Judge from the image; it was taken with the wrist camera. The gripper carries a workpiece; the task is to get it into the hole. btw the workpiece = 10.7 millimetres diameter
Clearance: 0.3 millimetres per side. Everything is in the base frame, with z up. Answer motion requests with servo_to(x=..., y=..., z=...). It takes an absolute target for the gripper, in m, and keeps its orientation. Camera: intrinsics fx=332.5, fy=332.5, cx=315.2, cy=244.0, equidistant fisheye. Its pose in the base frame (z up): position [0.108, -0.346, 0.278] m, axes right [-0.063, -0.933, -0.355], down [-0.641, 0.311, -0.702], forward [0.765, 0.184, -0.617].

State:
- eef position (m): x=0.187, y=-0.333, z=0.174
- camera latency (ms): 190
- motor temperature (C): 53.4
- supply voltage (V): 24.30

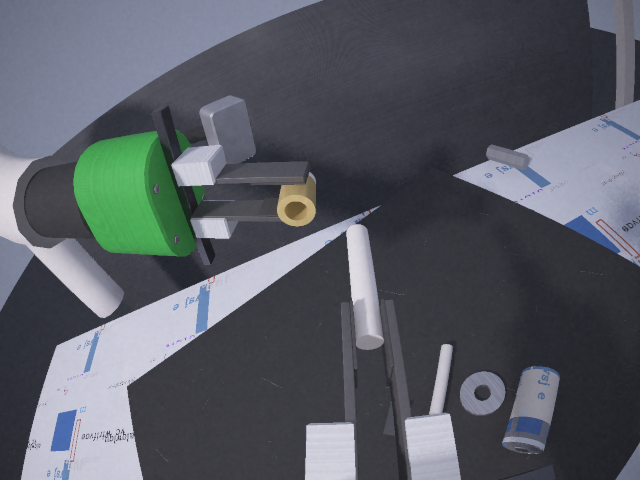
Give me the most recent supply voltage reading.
24.30 V

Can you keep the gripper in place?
servo_to(x=0.187, y=-0.333, z=0.174)

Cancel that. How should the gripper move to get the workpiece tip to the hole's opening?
servo_to(x=0.191, y=-0.309, z=0.195)
